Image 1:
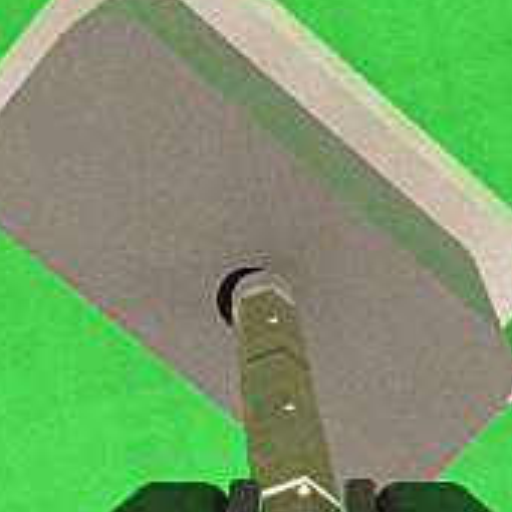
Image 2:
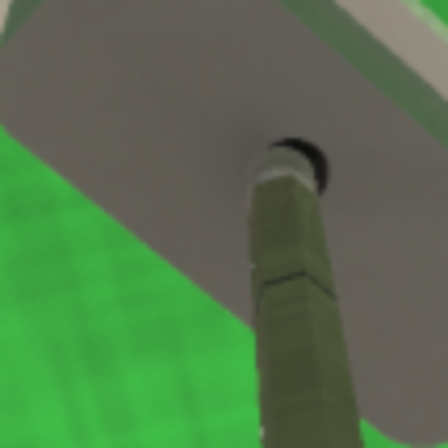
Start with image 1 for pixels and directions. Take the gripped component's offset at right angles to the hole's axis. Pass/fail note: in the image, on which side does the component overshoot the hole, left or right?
Right
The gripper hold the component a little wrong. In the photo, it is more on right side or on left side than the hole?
Right side
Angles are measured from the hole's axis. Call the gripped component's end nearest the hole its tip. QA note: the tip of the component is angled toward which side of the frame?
Left
